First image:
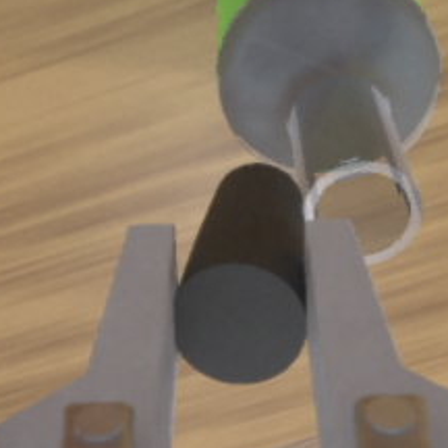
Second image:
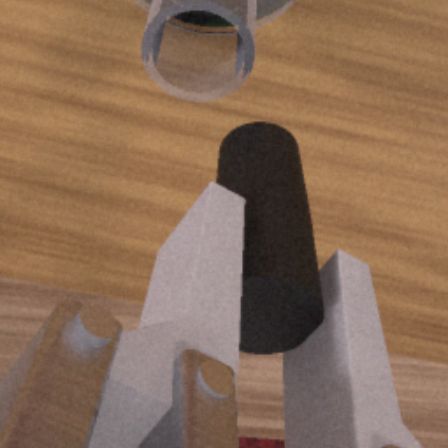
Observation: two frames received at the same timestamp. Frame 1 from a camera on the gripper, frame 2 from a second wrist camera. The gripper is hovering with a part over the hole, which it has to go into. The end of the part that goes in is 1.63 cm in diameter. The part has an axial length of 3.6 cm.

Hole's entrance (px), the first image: [362, 214]
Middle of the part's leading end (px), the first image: [258, 204]
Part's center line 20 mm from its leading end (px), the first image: [248, 264]
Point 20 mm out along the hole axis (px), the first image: [379, 282]
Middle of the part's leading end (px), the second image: [259, 153]
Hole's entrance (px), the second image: [198, 52]
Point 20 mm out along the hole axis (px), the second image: [190, 110]
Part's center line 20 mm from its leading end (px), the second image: [262, 235]
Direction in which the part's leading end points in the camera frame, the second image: [-0.05, -0.56, 0.83]
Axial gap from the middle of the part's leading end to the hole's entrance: 8.2 mm
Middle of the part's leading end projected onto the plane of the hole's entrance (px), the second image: [259, 128]
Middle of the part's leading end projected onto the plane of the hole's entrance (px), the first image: [257, 179]
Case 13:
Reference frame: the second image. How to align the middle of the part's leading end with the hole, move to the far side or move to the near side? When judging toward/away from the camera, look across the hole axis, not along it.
Near side
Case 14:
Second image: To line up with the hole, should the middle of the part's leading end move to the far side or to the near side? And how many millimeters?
14.9 mm to the near side
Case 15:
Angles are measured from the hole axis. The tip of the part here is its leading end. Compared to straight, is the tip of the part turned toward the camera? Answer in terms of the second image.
Yes
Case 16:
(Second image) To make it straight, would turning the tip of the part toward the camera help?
No
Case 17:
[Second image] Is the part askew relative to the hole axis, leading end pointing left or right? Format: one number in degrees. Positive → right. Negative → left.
-3
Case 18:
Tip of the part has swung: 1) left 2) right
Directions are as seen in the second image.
1
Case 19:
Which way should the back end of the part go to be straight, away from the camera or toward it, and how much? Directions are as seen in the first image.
Away from the camera, 6 degrees.
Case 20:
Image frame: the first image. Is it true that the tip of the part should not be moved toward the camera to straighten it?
No
